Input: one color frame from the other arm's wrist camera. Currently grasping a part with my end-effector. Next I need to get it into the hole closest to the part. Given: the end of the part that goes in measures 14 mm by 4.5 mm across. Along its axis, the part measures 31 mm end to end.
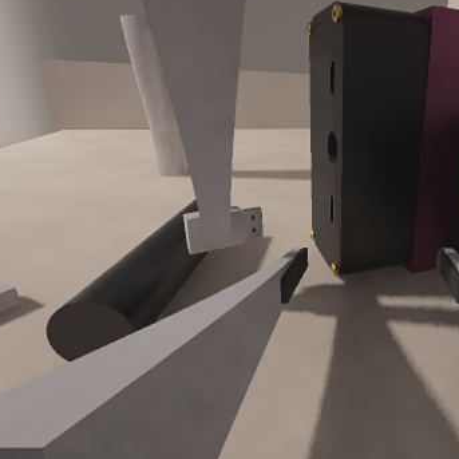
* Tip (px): (261, 220)
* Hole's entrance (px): (331, 209)
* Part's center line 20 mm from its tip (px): (215, 229)
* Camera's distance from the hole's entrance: 17.2 cm
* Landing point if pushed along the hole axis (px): (330, 212)
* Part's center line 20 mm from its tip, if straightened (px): (214, 225)
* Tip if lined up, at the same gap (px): (261, 217)
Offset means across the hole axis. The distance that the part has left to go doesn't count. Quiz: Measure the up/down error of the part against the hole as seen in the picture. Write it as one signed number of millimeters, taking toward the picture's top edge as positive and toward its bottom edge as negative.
-2 mm
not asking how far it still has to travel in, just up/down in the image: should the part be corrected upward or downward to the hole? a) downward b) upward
b
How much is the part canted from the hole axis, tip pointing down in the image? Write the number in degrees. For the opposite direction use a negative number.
-4
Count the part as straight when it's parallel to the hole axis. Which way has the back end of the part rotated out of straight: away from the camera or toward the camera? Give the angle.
Toward the camera, 11°
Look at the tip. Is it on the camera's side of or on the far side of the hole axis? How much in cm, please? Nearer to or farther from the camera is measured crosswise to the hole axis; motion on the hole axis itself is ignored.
Unclear from this view: probably between 0.2 cm to the camera's side and 0.8 cm to the far side. I'd look again from closer, or from another side.
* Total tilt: 11°
